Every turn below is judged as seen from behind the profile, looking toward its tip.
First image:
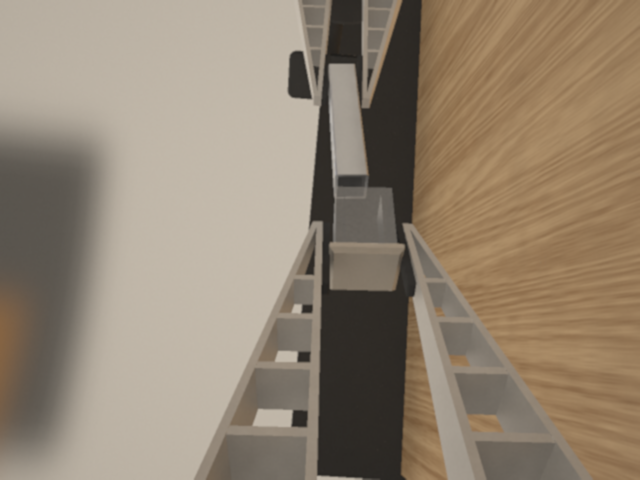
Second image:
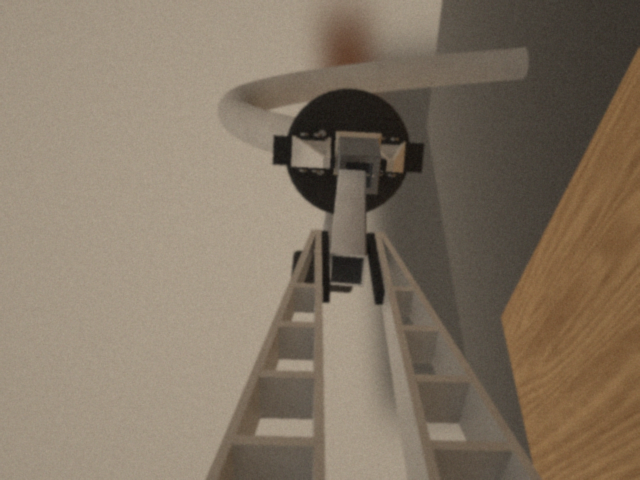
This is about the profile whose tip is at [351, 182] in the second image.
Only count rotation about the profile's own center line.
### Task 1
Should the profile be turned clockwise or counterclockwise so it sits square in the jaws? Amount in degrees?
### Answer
0 deg
